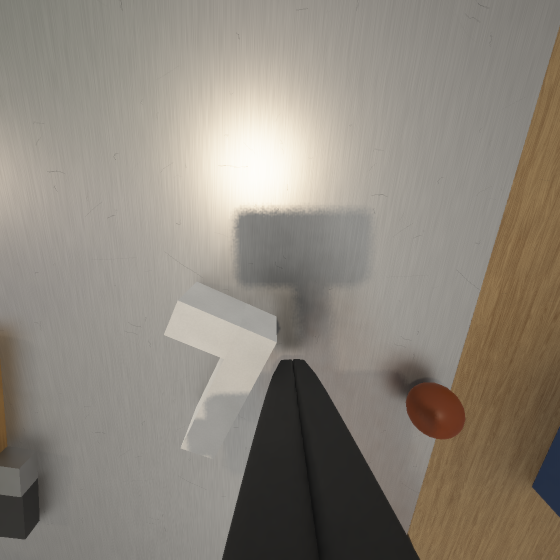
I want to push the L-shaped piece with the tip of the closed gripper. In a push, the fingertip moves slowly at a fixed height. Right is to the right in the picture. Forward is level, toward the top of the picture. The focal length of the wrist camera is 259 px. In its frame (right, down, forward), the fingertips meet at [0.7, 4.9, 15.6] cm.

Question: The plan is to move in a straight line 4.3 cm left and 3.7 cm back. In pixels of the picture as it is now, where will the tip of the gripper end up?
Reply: [223, 413]

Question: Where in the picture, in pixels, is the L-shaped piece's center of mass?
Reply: [224, 363]

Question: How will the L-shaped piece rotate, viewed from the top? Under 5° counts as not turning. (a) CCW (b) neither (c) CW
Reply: c

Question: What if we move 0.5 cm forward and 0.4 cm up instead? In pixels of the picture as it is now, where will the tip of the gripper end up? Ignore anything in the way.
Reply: [292, 358]

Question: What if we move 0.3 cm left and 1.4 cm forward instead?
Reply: [288, 341]
